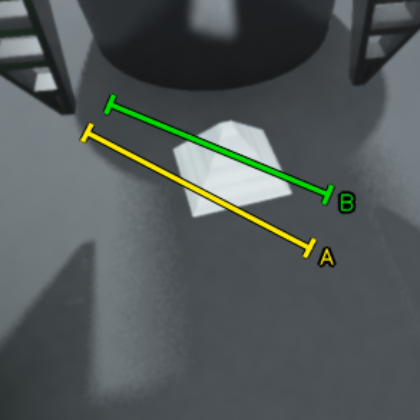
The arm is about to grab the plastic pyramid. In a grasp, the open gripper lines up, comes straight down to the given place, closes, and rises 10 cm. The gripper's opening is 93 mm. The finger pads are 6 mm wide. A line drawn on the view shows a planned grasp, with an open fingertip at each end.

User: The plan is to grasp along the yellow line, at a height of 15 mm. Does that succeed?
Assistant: No.
